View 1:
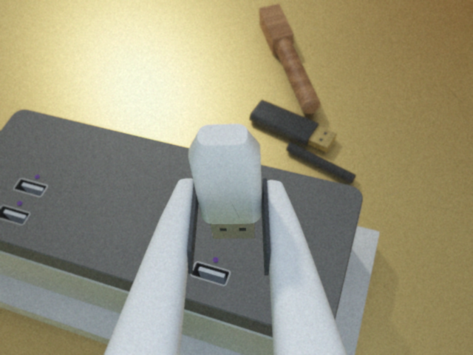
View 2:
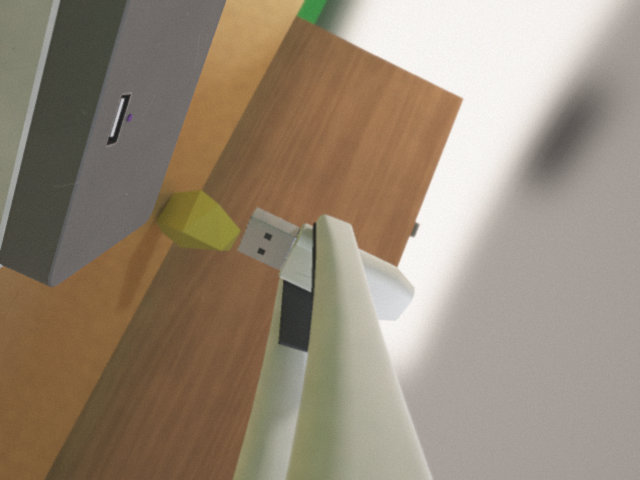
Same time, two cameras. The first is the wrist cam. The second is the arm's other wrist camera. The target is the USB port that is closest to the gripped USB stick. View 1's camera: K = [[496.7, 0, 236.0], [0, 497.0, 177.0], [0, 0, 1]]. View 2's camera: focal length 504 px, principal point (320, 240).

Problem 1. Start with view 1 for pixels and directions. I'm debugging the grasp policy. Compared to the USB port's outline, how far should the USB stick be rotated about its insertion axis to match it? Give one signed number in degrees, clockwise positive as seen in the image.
18°
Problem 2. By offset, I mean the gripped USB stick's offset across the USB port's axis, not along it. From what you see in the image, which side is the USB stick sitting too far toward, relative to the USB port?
The right
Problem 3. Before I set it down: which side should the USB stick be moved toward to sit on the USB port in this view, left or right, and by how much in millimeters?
Left, 10.0 millimeters
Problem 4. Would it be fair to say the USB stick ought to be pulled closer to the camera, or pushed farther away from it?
pushed
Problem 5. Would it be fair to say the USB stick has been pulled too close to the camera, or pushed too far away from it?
pulled
